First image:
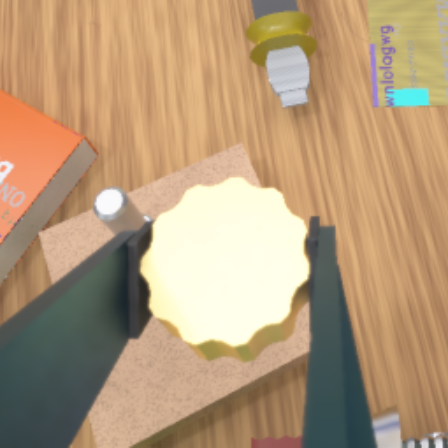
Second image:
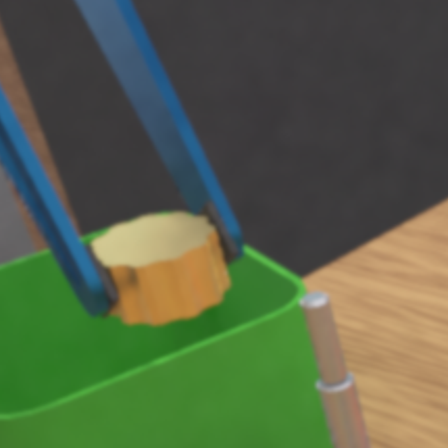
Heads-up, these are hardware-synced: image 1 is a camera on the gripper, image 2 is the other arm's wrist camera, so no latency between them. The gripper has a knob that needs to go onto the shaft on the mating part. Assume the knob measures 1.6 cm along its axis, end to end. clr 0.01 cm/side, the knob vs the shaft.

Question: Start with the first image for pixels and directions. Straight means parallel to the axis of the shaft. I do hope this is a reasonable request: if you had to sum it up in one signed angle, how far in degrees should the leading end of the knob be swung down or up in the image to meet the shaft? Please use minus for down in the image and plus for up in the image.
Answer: +3°
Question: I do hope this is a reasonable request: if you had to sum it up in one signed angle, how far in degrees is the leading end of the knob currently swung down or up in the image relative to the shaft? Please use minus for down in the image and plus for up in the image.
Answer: -3°
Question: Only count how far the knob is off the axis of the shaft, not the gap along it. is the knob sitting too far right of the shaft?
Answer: yes
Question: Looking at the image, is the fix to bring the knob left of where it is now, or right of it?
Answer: The fix is to bring it left.
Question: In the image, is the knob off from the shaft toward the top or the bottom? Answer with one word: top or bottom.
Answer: bottom
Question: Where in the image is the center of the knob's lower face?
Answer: (236, 280)
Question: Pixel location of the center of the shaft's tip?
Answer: (109, 201)
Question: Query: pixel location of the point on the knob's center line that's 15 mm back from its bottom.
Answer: (226, 258)
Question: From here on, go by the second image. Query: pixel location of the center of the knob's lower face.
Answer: (169, 295)
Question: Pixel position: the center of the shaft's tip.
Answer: (313, 296)
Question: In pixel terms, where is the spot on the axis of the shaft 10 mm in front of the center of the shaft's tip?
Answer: (305, 262)
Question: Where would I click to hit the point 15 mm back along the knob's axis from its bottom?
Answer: (153, 242)
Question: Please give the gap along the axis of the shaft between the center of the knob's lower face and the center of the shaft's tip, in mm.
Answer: 7 mm
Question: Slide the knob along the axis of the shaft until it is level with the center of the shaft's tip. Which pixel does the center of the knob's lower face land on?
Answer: (178, 320)
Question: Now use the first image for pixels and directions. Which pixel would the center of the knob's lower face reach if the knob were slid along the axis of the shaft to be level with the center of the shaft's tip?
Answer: (240, 288)
